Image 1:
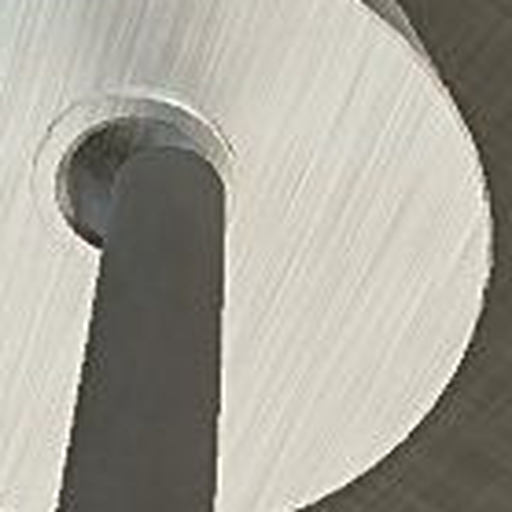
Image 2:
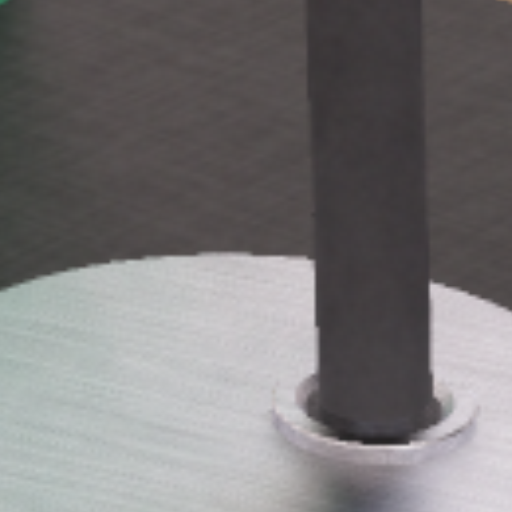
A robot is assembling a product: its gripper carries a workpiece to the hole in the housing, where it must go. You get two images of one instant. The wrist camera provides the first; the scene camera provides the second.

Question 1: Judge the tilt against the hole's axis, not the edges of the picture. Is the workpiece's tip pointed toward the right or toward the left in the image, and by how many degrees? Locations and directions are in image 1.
Toward the right, 4°

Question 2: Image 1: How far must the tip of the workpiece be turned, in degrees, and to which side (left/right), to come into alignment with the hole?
4 degrees, left

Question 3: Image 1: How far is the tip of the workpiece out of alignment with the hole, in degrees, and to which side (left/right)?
4 degrees, right

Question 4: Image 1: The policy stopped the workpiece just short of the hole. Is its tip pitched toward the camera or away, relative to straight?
Its tip is pitched toward the camera.

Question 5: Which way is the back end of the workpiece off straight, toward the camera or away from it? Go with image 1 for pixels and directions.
Away from the camera, by 4°.

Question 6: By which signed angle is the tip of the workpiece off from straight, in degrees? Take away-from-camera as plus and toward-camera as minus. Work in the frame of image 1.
-4°

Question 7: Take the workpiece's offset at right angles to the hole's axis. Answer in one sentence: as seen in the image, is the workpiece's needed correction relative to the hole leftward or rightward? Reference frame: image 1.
Its needed correction is leftward.
